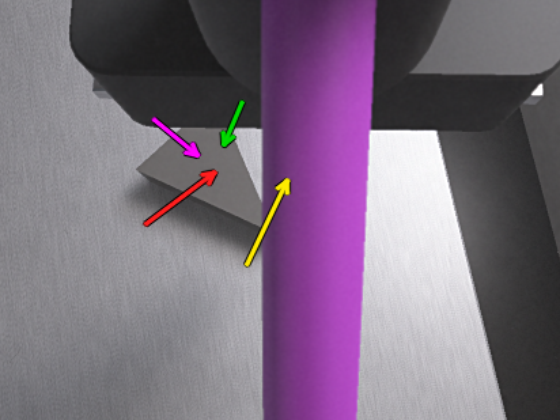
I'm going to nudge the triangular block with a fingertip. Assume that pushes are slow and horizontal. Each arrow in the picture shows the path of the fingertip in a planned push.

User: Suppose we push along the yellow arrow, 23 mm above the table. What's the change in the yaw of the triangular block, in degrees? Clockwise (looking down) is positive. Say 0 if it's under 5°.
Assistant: -38
